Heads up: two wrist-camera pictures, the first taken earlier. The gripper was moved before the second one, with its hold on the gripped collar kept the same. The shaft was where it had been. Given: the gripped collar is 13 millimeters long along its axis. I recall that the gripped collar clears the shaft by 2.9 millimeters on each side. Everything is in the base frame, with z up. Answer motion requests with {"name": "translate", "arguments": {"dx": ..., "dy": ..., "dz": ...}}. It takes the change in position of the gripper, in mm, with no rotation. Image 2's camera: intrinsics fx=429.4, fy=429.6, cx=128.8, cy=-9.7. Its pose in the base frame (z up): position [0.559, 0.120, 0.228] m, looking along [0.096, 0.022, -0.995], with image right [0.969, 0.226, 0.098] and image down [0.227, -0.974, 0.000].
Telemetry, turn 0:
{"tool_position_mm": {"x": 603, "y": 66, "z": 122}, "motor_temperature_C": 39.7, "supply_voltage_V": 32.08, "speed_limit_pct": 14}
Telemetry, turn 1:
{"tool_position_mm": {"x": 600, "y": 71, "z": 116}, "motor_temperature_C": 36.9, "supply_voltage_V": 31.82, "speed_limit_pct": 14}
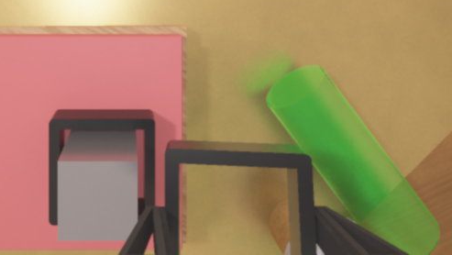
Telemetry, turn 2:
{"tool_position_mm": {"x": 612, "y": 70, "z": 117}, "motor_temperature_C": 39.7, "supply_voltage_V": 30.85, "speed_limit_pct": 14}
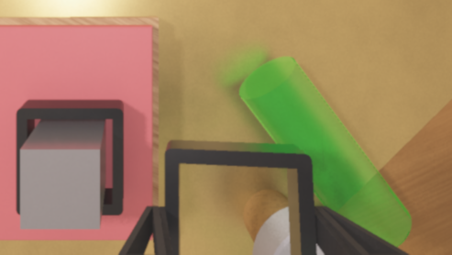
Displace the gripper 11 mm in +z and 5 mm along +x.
{"name": "translate", "arguments": {"dx": 5, "dy": 0, "dz": 11}}
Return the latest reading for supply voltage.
30.85 V
